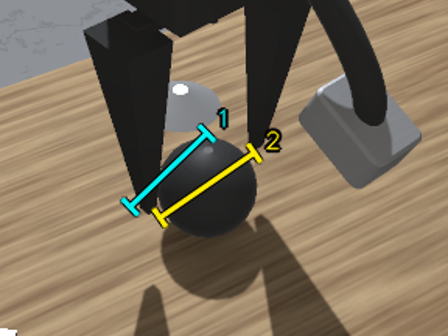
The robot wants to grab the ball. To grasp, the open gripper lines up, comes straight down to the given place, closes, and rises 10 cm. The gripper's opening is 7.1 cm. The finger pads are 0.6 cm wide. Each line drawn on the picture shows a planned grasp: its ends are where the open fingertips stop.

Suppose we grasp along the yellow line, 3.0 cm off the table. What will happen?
It's held firmly, and lifts cleanly.
